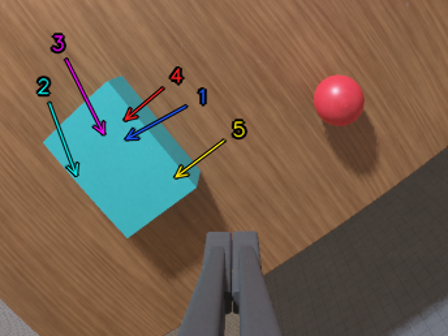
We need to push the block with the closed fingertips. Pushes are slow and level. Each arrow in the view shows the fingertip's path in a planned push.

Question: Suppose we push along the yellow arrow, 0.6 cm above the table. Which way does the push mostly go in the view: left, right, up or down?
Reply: left

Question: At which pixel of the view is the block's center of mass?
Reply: (123, 156)

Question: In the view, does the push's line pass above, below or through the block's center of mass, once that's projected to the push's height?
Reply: Below it

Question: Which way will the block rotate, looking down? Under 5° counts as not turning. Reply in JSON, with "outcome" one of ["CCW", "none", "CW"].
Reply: {"outcome": "CW"}
